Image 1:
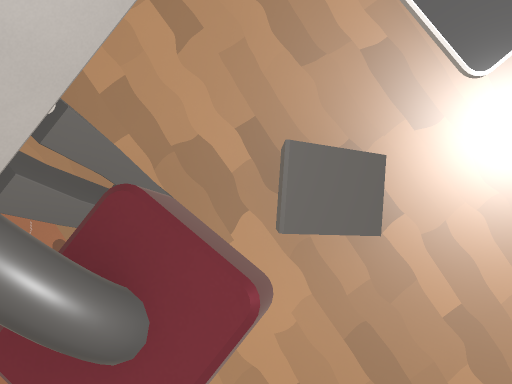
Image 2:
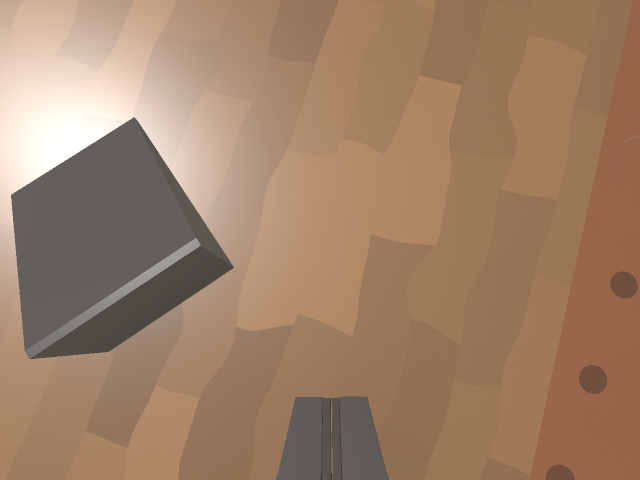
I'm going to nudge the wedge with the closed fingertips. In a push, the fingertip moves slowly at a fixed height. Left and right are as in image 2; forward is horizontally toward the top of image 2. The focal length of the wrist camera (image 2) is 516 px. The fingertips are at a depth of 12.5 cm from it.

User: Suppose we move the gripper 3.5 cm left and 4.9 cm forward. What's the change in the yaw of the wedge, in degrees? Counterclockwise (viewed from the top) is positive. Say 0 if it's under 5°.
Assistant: 31

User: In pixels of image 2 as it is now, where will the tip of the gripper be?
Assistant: [195, 239]

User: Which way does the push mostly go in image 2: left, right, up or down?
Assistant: up

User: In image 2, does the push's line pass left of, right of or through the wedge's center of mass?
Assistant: Right of it

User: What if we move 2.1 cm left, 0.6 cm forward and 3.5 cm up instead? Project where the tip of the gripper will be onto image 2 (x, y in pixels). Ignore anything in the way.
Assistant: [217, 439]
